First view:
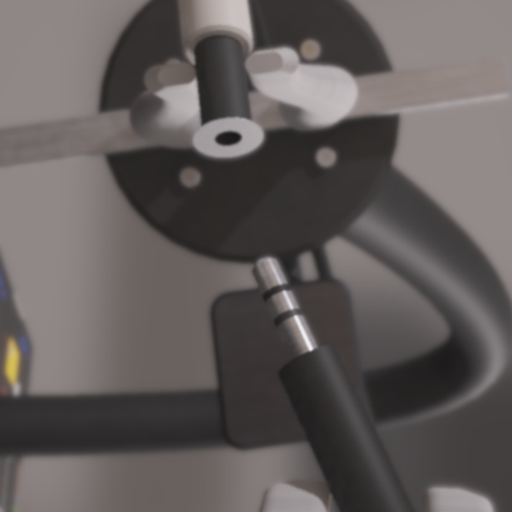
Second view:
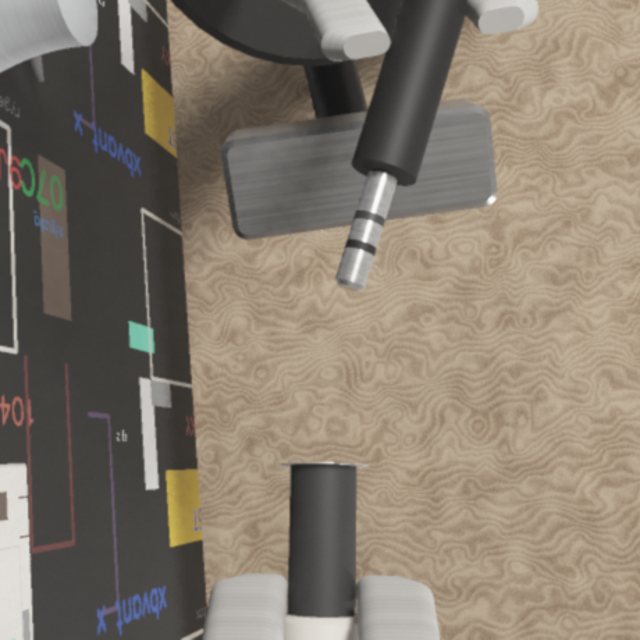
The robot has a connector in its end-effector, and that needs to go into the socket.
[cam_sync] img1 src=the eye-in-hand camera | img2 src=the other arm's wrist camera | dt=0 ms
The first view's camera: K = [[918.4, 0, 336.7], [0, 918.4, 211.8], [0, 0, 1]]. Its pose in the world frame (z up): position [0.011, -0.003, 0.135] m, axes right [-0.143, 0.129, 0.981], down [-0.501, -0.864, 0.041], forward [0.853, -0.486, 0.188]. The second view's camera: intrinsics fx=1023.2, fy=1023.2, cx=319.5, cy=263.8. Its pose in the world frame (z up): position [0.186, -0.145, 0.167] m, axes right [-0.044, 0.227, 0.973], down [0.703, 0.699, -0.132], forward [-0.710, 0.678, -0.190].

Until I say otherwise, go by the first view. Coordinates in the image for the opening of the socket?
(228, 138)

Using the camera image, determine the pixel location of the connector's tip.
(262, 262)

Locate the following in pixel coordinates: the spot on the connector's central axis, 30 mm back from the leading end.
(366, 487)

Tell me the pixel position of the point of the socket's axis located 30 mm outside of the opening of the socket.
(252, 346)

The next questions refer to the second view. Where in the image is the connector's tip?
(348, 288)

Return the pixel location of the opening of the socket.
(323, 465)

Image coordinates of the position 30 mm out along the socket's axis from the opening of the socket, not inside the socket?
(327, 196)

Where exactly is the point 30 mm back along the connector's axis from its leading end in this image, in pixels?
(421, 47)

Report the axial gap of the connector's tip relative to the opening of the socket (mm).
19.6 mm

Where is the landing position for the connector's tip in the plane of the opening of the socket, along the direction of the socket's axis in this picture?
(346, 466)

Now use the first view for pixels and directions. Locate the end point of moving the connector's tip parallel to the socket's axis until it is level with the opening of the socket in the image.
(245, 132)

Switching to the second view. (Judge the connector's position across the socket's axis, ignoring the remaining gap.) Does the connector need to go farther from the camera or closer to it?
Closer to the camera, by 0.9 mm.

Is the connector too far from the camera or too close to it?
Too far from the camera, by 0.9 mm.

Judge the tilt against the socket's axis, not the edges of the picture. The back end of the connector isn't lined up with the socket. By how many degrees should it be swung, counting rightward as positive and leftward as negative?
-16°

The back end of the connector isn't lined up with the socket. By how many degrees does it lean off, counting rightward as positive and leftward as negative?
+16°

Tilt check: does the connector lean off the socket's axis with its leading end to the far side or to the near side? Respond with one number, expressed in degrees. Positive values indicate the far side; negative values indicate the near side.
2

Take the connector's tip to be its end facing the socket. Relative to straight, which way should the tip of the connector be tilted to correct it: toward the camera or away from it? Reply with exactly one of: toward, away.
toward

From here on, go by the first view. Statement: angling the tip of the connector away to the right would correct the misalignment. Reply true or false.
true

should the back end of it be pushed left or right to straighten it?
left
